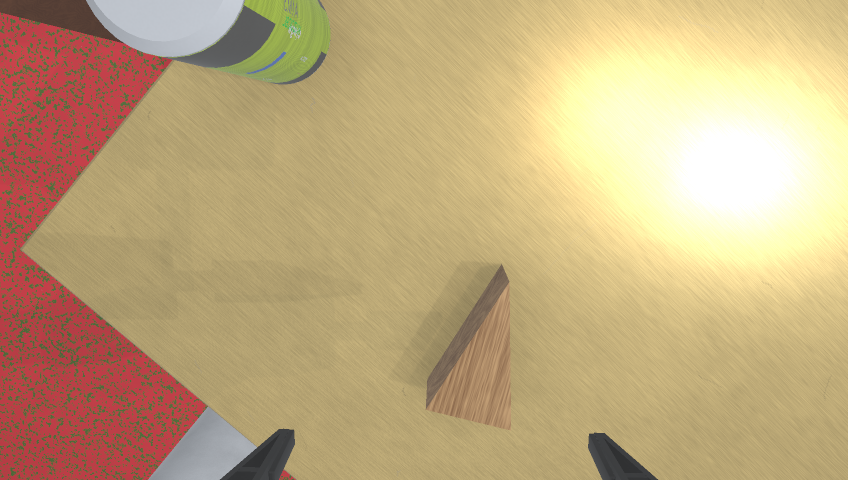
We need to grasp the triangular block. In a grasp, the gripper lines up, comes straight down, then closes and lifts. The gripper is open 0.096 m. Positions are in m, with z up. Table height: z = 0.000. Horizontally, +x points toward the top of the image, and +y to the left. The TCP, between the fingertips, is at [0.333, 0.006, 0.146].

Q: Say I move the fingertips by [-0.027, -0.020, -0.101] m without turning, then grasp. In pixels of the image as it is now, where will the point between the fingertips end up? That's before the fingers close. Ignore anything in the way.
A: [479, 375]

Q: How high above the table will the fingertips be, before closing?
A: 0.045 m

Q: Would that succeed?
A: No

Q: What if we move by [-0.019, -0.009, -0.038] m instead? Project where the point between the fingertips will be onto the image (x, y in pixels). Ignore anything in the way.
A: [461, 428]

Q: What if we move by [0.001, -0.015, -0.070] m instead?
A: [473, 348]

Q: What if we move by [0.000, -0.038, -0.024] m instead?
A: [543, 403]

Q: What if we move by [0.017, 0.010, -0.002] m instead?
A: [409, 386]
